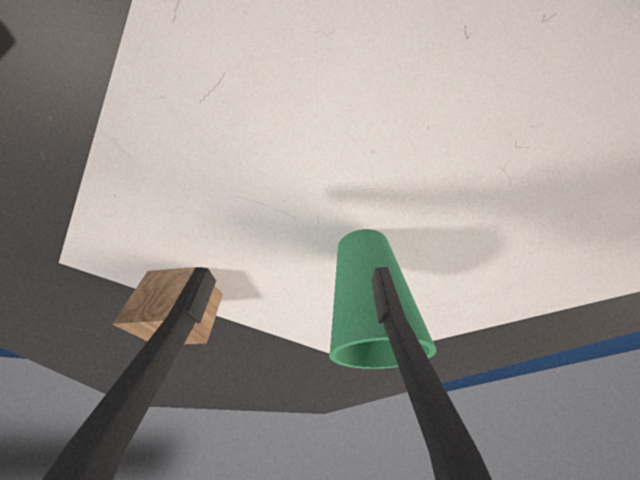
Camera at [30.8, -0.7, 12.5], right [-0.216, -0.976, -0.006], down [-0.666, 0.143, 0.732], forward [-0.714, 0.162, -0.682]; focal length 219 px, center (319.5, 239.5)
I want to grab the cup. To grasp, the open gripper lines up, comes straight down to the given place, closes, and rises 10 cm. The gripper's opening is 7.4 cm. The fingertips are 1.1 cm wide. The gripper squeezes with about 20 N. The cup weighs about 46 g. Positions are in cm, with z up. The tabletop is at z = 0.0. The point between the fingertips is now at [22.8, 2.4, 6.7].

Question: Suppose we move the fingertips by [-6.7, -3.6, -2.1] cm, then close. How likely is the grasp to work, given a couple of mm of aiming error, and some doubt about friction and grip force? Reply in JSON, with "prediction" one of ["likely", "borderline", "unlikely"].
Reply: {"prediction": "likely"}

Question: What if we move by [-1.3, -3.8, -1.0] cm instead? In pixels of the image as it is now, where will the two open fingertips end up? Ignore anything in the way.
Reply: [301, 264] and [447, 264]

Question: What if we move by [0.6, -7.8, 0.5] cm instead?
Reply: [386, 251] and [588, 251]

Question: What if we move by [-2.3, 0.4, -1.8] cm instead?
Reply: [238, 271] and [362, 271]

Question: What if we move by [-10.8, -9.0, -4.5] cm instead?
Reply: [389, 287] and [473, 287]

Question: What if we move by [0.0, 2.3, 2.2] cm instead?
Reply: [144, 324] and [324, 325]

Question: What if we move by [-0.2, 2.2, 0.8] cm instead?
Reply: [167, 297] and [327, 297]

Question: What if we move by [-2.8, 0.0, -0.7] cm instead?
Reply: [244, 290] and [372, 290]

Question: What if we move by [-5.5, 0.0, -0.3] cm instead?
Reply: [262, 316] and [375, 316]
